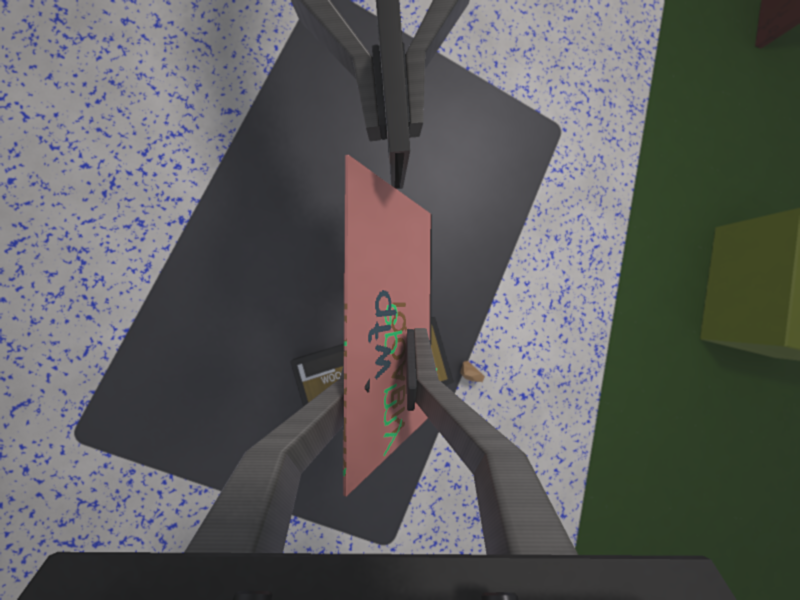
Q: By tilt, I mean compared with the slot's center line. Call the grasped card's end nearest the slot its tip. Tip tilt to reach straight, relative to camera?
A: 14° toward the camera.
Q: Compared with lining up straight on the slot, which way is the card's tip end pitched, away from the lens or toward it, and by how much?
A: Away from the lens, 14°
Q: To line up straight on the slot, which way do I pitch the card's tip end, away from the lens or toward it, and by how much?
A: Toward the lens, 14°
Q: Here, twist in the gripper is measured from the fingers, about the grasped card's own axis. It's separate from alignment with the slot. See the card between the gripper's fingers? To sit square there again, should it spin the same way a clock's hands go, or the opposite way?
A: It should spin the same way as a clock's hands, by 30°.
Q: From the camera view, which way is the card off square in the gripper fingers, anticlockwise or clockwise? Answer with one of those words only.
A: anticlockwise
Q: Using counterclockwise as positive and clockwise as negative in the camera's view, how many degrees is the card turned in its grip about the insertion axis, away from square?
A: +30°
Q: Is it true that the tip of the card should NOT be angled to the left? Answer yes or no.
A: no
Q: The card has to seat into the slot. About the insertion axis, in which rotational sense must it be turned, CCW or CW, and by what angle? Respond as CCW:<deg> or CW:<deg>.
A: CW:30
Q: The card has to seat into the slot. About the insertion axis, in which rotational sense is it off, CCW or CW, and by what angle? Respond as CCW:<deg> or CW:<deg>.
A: CCW:30
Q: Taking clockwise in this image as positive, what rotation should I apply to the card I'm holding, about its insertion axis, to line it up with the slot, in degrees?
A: +30°
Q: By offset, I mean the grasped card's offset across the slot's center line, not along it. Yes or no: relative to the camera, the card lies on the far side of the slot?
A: No
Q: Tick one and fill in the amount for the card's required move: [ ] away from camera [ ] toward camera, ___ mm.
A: Away from camera, 8.1 mm
